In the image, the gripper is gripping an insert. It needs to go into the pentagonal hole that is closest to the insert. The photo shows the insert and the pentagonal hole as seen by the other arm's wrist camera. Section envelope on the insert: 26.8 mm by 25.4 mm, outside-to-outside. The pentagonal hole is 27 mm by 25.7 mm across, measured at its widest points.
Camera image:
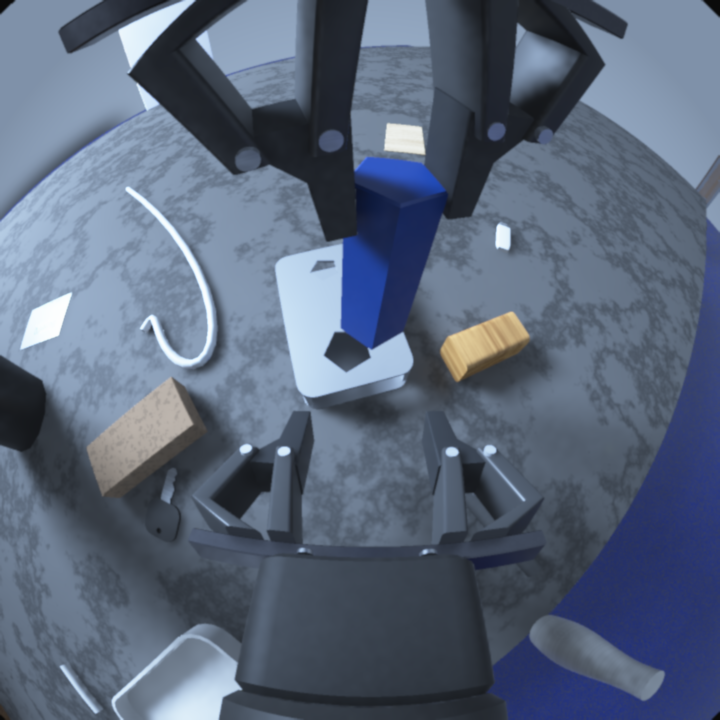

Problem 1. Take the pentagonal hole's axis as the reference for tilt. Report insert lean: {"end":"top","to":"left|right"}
{"end":"top","to":"right"}
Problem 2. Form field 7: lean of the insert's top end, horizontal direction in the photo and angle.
Right, 3°
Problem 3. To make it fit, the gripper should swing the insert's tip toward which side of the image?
Right
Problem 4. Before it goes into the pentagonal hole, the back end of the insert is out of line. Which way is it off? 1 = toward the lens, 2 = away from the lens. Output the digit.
2
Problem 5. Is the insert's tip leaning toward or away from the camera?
It's leaning toward the camera.
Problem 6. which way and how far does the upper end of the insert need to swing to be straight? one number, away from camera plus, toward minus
-2°
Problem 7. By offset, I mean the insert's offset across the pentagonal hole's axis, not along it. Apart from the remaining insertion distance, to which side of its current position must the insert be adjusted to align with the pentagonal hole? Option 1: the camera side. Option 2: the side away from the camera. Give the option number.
2
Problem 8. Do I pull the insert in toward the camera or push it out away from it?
Push it out away from the camera, 7 mm.
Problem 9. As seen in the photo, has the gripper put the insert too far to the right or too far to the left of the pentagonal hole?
It has put it too far to the right.
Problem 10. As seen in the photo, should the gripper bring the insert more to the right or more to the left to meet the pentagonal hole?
It should bring it more to the left.
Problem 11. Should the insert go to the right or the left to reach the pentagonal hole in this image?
The left
